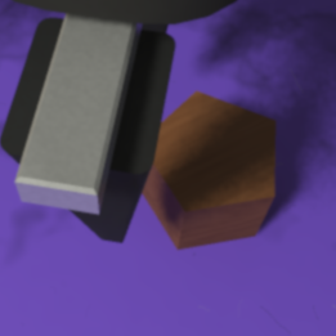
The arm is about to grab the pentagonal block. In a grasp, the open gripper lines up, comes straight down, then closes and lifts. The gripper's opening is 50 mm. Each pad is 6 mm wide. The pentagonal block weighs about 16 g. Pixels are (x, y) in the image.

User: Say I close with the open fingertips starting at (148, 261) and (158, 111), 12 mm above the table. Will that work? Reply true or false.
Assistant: false
